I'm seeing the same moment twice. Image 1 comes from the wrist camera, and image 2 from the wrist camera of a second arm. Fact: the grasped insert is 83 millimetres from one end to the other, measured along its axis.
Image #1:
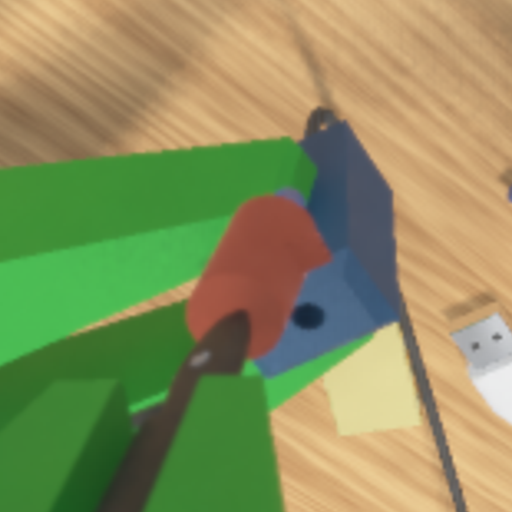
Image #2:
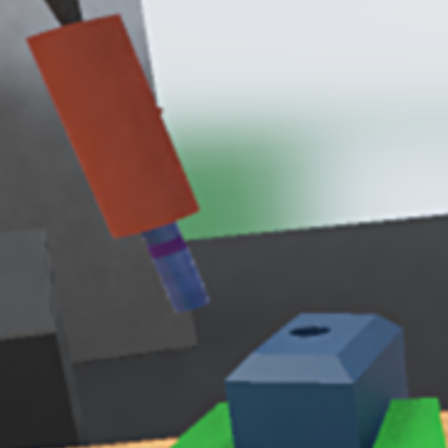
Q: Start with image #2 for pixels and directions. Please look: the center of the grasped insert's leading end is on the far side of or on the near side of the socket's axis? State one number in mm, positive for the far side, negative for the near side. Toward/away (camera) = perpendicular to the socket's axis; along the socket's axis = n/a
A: +13.6
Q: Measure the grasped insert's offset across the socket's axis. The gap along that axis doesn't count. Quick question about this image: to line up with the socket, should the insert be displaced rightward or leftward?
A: It should be displaced rightward.
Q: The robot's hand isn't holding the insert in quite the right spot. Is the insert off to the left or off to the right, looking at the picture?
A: It's off to the left.
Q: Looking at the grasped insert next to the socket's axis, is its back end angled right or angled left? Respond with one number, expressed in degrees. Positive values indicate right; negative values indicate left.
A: -14
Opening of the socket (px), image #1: [308, 317]
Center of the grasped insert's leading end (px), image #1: [289, 203]
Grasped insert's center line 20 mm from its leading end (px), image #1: [259, 266]
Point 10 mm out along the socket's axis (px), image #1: [307, 364]
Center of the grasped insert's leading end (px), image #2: [192, 306]
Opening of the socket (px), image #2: [310, 330]
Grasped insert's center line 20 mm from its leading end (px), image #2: [125, 147]
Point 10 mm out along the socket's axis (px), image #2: [300, 246]
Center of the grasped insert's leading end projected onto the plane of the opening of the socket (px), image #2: [193, 311]
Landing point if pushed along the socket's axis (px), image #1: [289, 200]
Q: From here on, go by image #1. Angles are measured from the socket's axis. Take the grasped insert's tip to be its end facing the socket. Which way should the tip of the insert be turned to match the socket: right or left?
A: Left
